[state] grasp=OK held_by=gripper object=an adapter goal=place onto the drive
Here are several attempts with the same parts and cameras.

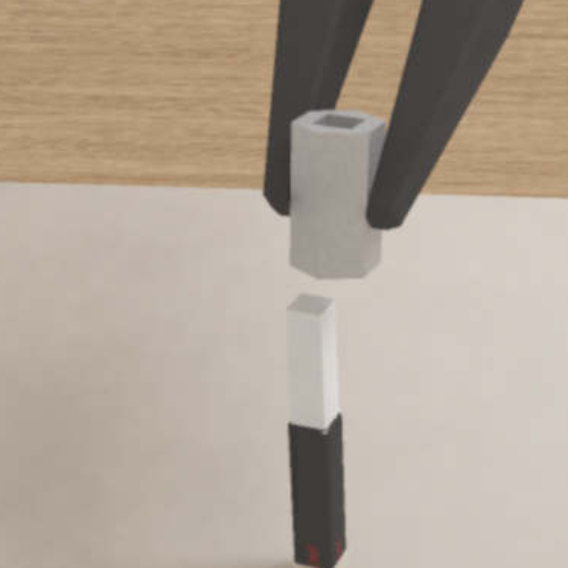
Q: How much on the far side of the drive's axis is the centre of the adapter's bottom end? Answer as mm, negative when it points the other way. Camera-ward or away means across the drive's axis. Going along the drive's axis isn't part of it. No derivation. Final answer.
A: -3
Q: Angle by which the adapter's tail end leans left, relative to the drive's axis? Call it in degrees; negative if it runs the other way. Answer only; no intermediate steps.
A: -3
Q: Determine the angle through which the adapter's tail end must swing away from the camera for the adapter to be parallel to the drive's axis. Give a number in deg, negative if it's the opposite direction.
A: -4
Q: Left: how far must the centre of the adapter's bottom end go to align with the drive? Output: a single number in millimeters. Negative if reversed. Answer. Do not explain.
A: +6
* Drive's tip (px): [310, 304]

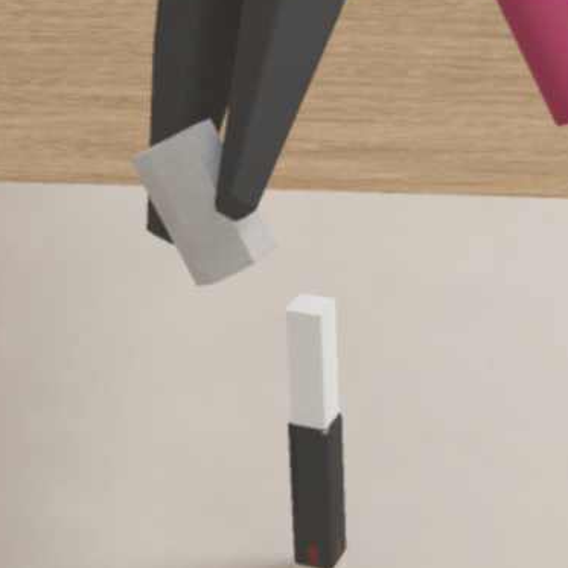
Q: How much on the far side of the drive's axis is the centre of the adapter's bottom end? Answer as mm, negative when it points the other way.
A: +10
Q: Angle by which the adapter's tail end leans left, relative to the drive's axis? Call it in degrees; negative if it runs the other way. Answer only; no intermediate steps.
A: +24
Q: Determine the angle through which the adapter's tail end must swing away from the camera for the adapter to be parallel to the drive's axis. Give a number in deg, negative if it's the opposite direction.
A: -16
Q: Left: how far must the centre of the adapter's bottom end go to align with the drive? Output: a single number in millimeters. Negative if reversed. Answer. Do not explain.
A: -18
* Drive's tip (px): [310, 304]

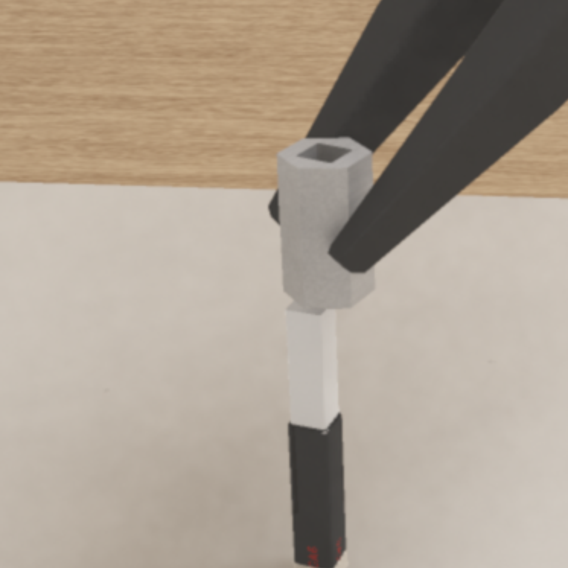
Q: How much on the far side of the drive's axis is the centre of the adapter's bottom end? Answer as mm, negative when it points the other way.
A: -5
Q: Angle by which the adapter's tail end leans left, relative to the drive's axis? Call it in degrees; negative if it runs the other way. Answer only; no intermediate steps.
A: 0
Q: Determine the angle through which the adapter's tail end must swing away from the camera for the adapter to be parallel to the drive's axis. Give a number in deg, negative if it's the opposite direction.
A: 0
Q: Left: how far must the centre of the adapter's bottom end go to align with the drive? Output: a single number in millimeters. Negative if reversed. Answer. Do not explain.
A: +5
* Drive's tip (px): [310, 304]

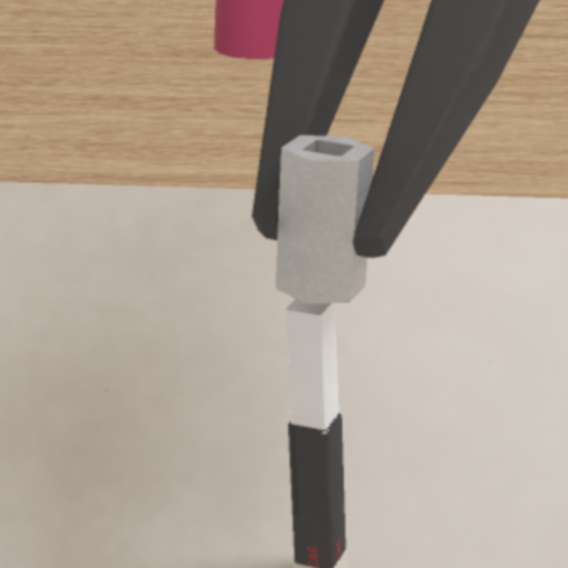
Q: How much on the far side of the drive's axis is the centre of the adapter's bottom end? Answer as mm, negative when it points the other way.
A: -2
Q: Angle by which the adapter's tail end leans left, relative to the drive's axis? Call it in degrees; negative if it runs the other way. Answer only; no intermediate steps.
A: -5
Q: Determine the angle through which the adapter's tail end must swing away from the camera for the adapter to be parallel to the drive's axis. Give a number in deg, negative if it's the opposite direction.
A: -3
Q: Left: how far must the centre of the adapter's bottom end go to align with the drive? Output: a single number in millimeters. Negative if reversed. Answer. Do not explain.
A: +3
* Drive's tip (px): [310, 304]

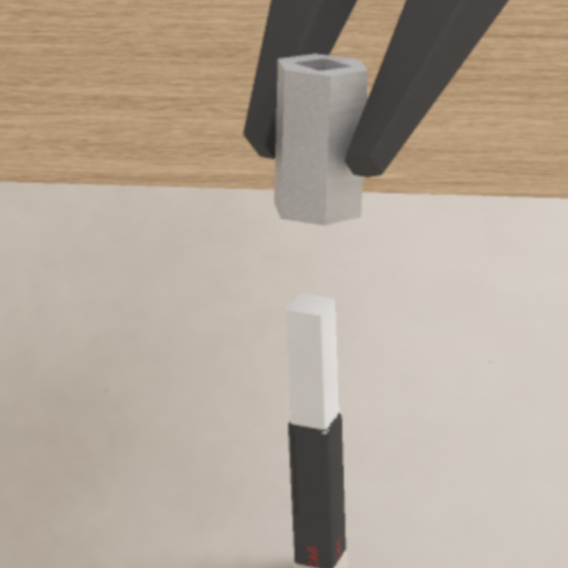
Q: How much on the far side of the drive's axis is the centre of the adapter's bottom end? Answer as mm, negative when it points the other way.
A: -1
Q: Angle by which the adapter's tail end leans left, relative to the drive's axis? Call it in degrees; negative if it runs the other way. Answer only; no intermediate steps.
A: -4
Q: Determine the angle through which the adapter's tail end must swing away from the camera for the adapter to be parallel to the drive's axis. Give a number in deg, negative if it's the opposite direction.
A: -5
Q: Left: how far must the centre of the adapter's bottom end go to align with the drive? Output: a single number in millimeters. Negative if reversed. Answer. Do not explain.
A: +2
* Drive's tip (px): [310, 304]

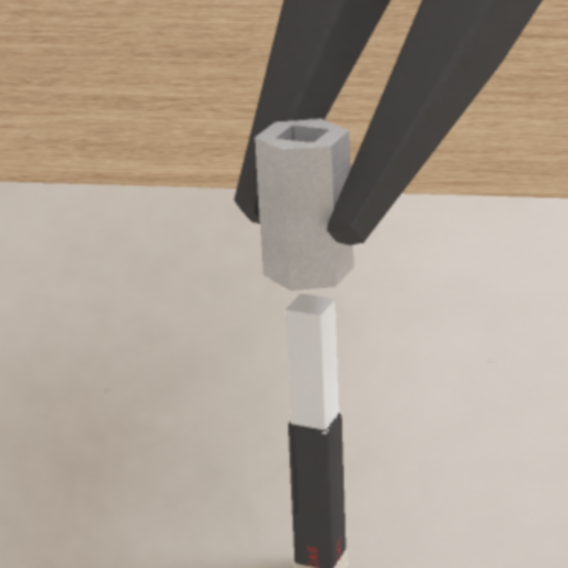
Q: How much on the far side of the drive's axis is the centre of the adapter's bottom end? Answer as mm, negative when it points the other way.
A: 0
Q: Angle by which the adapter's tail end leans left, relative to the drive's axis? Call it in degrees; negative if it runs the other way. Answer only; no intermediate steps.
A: 0
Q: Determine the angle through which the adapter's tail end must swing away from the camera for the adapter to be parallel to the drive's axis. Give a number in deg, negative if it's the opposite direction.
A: -1
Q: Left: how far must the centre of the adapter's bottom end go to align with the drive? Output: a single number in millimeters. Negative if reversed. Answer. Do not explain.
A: 0
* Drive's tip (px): [310, 304]

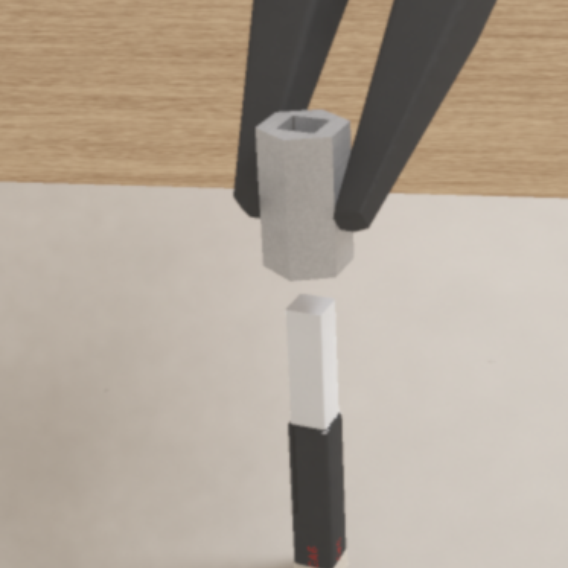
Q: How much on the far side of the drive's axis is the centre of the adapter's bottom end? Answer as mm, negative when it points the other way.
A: 0
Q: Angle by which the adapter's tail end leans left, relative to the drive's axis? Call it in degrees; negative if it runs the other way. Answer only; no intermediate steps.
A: 0
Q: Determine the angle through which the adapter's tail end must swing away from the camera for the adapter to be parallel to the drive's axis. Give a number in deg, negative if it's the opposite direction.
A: 0
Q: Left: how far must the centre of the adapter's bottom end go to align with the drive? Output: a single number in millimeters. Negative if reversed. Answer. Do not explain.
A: 0
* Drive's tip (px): [310, 304]
